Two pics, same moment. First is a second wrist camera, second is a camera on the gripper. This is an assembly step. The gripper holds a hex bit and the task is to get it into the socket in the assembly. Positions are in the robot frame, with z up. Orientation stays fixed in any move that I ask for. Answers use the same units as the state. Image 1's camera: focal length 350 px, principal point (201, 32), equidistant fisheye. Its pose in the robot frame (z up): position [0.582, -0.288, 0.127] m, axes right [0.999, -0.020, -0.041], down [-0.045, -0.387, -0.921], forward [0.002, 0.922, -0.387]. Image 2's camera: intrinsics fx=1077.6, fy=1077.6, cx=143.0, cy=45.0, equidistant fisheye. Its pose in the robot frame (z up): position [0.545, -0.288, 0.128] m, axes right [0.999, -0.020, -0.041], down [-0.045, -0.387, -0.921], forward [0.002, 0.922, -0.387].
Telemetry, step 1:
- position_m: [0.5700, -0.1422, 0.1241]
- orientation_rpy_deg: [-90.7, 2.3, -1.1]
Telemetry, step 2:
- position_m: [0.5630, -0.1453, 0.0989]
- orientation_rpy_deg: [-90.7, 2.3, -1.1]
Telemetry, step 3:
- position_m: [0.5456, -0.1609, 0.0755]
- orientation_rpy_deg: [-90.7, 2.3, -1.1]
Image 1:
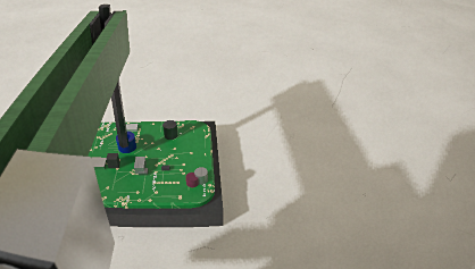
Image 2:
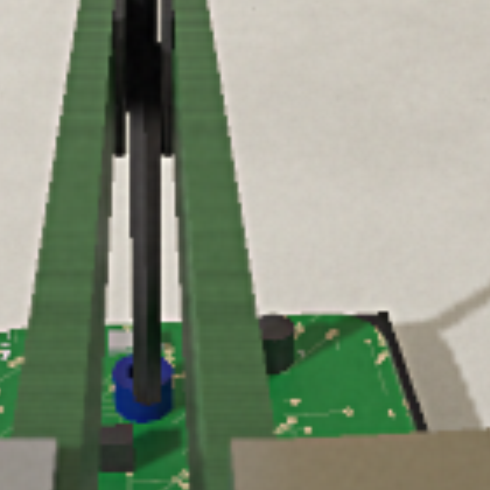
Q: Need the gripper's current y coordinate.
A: -0.1609

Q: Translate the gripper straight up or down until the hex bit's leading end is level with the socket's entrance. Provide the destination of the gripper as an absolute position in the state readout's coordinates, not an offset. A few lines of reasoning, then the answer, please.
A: Now at [0.5456, -0.1609, 0.0755]
Move by [0.0000, 0.0000, -0.0002]
x: 0.5456 + 0.0000 = 0.5456
y: -0.1609 + 0.0000 = -0.1609
z: 0.0755 - 0.0002 = 0.0753
=> [0.5456, -0.1609, 0.0753]

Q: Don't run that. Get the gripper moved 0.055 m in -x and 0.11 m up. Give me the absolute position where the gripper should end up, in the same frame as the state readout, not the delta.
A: [0.4906, -0.1609, 0.1855]

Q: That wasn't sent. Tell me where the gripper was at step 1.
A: [0.5700, -0.1422, 0.1241]
